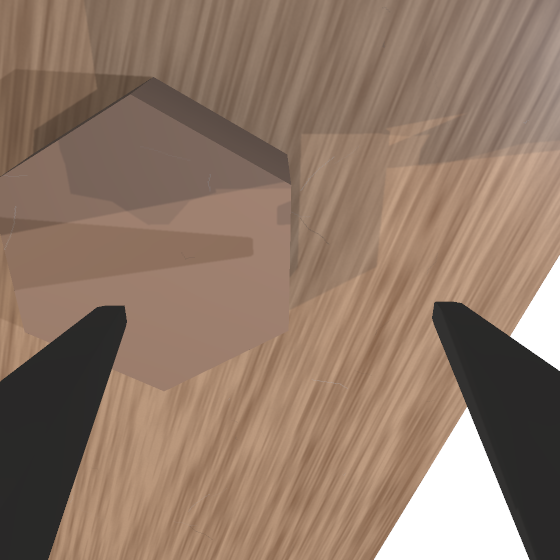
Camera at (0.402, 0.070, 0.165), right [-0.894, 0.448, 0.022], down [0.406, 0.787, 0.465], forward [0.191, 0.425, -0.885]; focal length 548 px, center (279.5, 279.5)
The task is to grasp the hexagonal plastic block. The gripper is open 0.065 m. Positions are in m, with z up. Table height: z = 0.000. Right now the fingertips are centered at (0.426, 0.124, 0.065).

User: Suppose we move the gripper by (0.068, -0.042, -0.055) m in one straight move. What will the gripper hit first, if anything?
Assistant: The hexagonal plastic block

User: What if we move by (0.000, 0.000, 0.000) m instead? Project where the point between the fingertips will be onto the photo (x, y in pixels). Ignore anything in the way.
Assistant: (279, 312)

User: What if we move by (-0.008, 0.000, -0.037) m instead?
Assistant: (304, 228)

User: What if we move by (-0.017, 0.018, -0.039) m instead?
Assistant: (358, 265)

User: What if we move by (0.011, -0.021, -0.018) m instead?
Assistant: (193, 218)

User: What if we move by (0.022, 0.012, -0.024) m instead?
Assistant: (223, 333)

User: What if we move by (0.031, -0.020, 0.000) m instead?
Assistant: (103, 297)

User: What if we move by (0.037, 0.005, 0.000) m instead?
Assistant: (143, 391)
